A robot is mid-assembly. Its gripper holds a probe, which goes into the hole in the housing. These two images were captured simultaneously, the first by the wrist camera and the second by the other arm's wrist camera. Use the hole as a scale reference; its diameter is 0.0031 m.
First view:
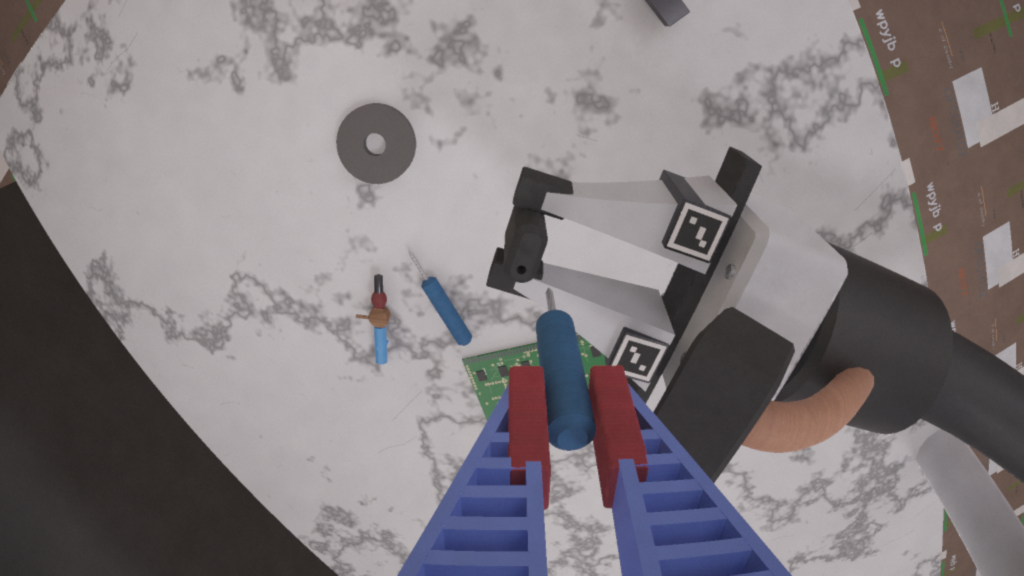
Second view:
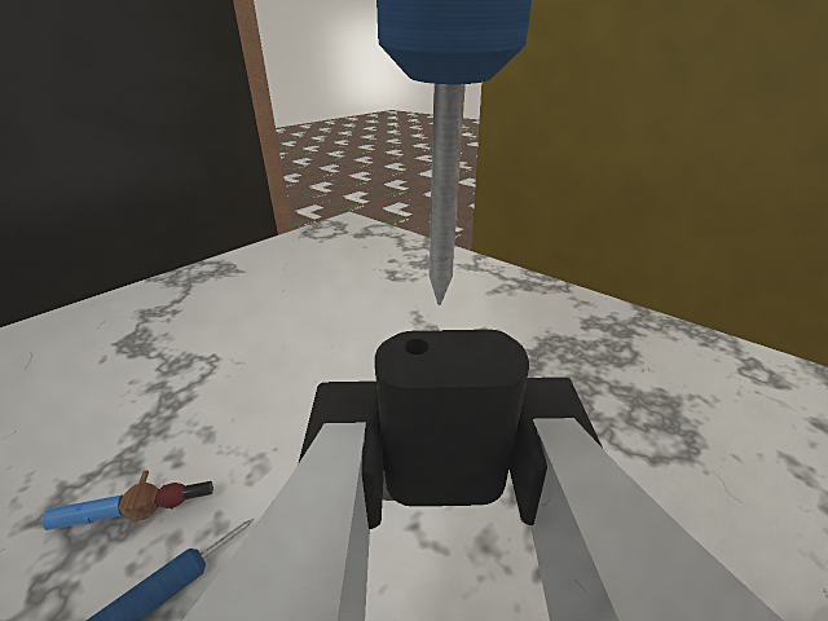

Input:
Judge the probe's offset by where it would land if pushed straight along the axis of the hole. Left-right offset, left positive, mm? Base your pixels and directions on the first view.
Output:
-8 mm

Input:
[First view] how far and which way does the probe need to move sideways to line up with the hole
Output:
8 mm left

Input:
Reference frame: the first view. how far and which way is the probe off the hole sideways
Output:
8 mm right

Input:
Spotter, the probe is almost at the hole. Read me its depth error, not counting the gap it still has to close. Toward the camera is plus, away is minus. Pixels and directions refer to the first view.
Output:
-1 mm

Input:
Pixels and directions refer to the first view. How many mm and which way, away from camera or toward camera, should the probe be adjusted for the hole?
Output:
1 mm toward the camera.

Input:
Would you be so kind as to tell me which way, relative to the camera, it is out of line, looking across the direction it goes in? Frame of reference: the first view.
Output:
Away from the camera
